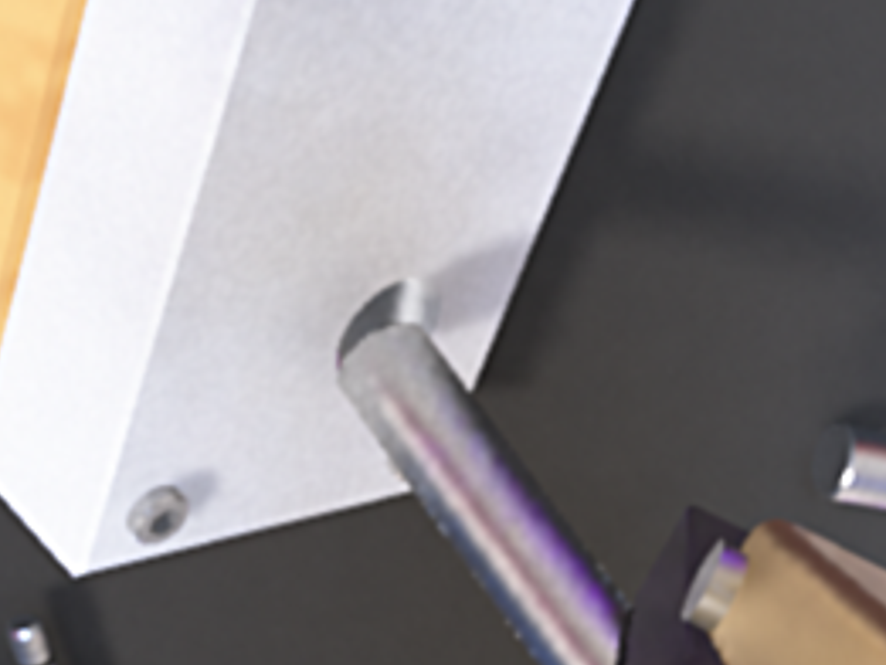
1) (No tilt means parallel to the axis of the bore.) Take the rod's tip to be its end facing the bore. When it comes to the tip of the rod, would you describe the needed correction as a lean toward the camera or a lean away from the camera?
Away
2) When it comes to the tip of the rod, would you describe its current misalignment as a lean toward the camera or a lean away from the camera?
Toward
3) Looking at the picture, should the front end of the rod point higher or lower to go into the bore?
lower
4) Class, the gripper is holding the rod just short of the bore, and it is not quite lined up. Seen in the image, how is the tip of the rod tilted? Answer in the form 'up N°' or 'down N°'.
up 9°
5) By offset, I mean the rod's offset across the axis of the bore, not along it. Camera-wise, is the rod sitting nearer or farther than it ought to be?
nearer
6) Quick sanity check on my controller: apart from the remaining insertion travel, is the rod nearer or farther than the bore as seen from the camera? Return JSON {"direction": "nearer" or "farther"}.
{"direction": "nearer"}
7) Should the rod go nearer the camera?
No
